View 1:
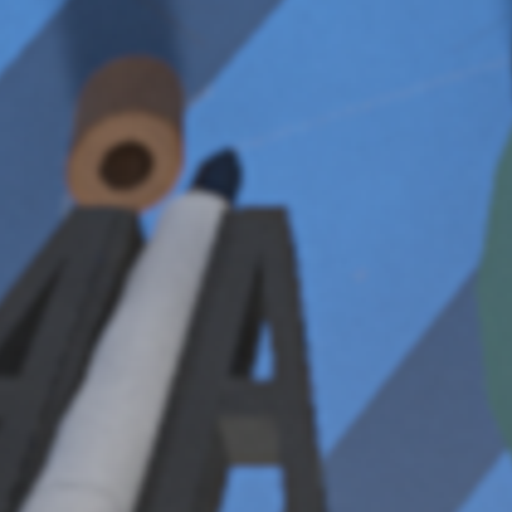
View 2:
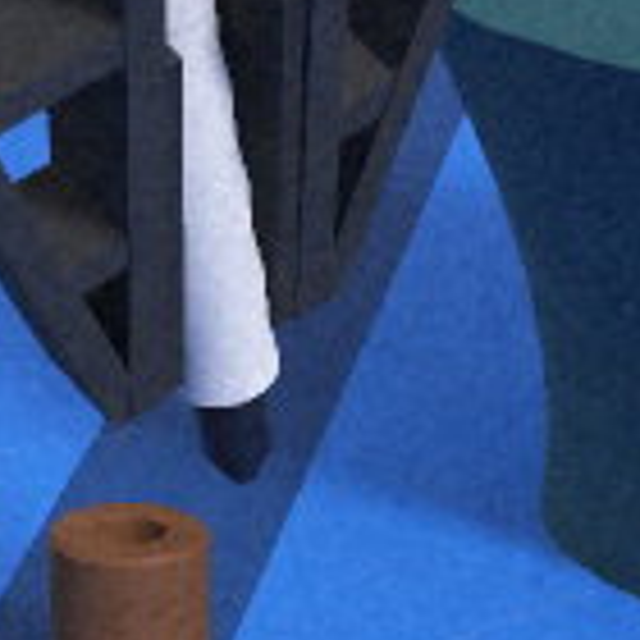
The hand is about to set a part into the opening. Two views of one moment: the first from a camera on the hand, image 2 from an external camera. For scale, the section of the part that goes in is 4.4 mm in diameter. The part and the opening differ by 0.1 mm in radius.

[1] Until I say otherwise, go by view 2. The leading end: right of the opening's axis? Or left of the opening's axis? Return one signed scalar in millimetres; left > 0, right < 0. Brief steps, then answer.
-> Leading end at x=243, y=472, opening at x=128, y=529
Gap along the axis ≈ 1.9 mm
Pushed straight in, it lands at x=242, y=501
Its miss has a component of 114.4 px right
Scale that way ≈ 16.24 px/mm
Offset = 114.4 / 16.24 = 7.0 mm
Answer: -7.0

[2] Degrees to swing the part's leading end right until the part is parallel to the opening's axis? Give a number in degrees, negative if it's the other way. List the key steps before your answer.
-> Leading end at x=243, y=472
20 mm back along its center line: x=191, y=204
If it were straight, that would be at x=243, y=144
The difference has a component of 53.6 px left
At about 17.21 px/mm, that's 53.6 / 17.21 = 3.1 mm
Its back end leans asin(3.1 / 20) = 9° that way, so its leading end points right
Answer: -9

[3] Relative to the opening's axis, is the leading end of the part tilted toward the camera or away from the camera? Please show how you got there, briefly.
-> If it were straight, the part would be seen about 70° from end-on
It's seen about 49° from end-on
Its back end leans 70 - 49 = 21° toward the camera, so its leading end points away from the camera
Answer: away

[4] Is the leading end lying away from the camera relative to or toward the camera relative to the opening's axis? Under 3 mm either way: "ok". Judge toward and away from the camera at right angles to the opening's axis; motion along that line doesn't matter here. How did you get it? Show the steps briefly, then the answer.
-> View 2: leading end at x=243, y=472, opening at x=128, y=529
View 1: leading end at x=228, y=156, opening at x=126, y=166
Let g be the gap along the axis, d the offset away from view 2's camera, and s the offset to the right in view 2
s ≈ 7.0 mm
In view 2 it looks 3.5 mm out along the axis: 0.93 g + 0.36 d - 0.01 s = 3.5
In view 1 it looks 0.0 mm out along the axis: 0.46 g - 0.79 d + 0.41 s = 0.0
Solving: g = 2.0 mm, d = 4.8 mm
Answer: away
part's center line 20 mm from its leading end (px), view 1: x=146, y=350
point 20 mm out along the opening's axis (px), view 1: x=115, y=302
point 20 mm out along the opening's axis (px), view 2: x=123, y=199
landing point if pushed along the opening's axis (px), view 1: x=227, y=146
